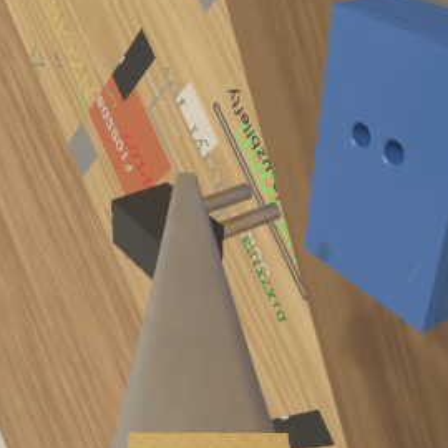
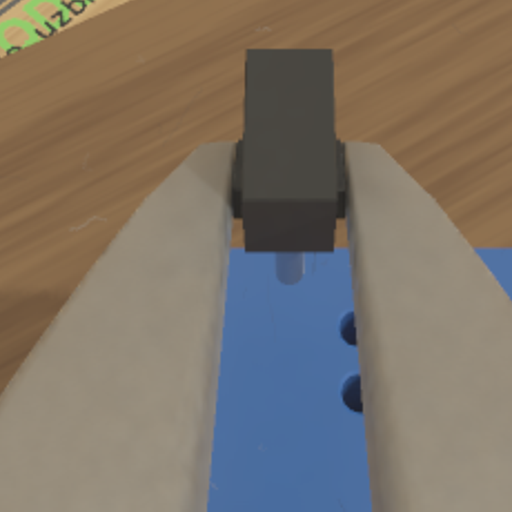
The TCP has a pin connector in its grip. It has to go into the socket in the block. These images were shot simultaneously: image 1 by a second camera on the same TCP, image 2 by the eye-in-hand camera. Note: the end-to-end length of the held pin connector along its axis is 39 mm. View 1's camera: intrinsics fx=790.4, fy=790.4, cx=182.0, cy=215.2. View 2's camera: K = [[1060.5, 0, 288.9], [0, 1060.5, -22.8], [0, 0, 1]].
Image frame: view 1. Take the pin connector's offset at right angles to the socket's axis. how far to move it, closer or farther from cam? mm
closer, 16 mm
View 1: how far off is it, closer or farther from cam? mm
farther, 16 mm
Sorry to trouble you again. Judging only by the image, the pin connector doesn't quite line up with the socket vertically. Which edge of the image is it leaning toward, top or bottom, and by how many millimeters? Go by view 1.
Bottom, 4 mm
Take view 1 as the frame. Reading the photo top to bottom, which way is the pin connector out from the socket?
Toward the bottom
